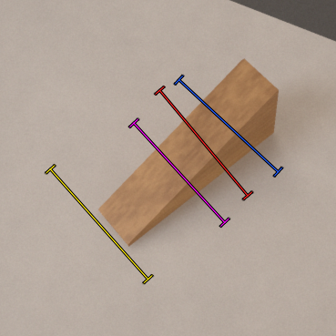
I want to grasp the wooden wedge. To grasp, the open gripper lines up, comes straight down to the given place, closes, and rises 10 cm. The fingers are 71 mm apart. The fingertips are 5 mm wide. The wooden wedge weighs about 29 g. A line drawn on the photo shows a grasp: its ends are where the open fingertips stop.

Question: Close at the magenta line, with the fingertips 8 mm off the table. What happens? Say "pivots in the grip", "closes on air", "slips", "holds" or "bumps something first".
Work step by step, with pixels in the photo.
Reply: Open fingertips: [133, 123] and [224, 222]
Way in: clear.
The fingers overlap it by 12 mm from their tips.
Width at the pads: 23 mm
Once gripped, the pads press on it head-on.
Weight: about 29 g
Center of mass: [208, 142], 20 mm horizontally from the middle of where it's gripped
The pads can hold that.
Answer: holds
